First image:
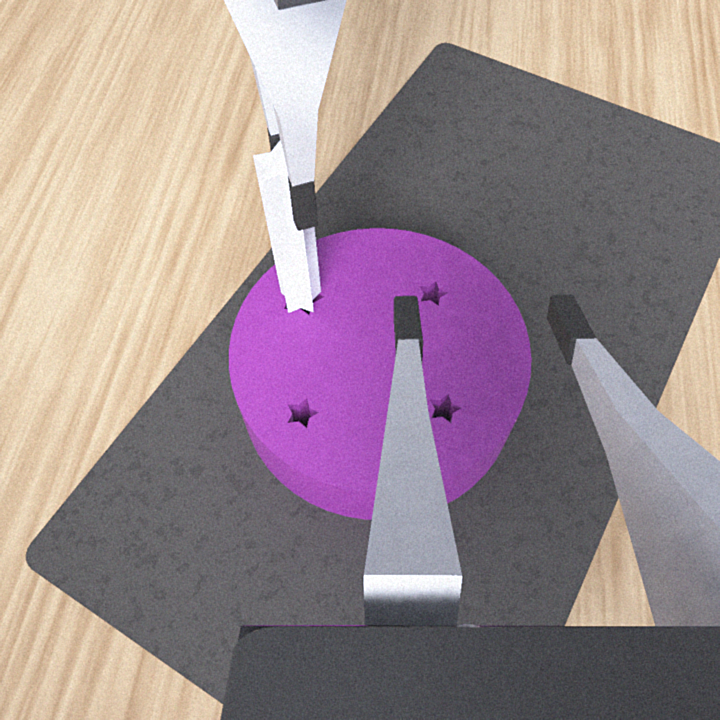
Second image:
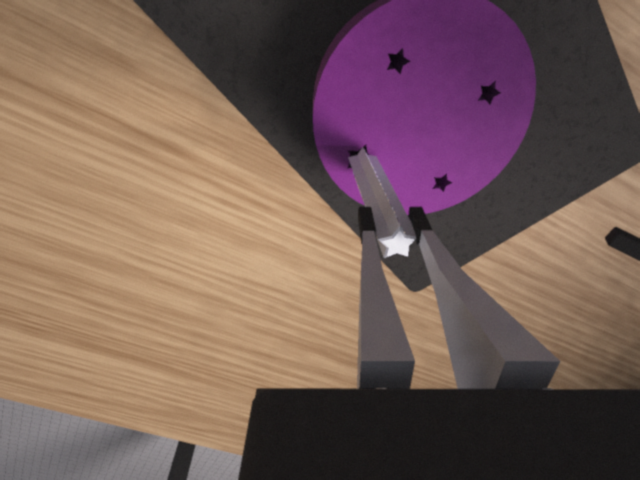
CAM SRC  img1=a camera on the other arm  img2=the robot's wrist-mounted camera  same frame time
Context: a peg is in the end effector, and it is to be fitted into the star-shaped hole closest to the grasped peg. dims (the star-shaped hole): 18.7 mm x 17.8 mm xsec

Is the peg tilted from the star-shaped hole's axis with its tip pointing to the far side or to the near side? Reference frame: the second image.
Near side
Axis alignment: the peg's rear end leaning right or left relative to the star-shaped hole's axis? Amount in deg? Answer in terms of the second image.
3° right
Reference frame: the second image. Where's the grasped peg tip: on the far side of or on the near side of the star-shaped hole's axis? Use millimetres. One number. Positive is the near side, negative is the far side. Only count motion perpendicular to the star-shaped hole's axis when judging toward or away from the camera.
-0.9
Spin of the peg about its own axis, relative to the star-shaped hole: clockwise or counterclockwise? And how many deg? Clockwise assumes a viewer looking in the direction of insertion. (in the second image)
18° counterclockwise
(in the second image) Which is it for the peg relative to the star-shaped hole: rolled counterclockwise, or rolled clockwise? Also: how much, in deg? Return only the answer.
18° counterclockwise
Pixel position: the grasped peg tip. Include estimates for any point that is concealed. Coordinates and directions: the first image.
x=301, y=298
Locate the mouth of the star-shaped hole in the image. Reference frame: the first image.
x=302, y=297
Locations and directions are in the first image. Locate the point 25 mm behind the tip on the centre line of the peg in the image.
x=296, y=267
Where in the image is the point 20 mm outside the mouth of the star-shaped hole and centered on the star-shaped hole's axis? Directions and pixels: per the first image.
x=298, y=269
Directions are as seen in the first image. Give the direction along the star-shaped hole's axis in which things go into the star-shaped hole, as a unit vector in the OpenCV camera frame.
[0.01, 0.48, 0.88]
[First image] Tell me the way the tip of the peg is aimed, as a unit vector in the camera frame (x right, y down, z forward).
[0.00, 0.42, 0.91]
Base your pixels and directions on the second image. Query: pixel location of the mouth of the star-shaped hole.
x=360, y=159
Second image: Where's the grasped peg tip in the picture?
x=361, y=160
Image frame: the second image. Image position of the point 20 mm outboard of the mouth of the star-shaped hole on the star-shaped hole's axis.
x=364, y=172
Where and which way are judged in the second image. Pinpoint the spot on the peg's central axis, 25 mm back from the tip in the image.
x=369, y=178
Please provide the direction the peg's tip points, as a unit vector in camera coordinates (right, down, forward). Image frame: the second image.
[-0.08, -0.57, 0.82]
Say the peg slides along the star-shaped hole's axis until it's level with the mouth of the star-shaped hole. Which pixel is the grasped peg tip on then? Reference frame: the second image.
x=361, y=160
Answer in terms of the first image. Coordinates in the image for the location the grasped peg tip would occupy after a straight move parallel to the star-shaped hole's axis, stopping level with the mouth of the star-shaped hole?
x=301, y=299
